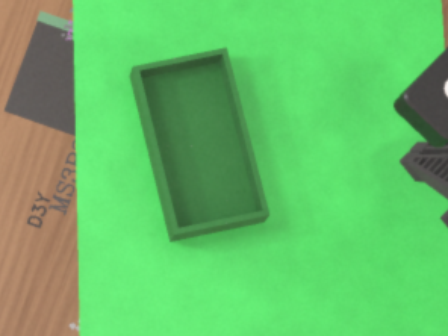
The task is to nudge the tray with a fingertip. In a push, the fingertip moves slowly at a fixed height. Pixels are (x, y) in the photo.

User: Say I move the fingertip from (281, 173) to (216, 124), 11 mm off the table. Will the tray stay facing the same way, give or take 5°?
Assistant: No.

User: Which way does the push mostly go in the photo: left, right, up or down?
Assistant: left
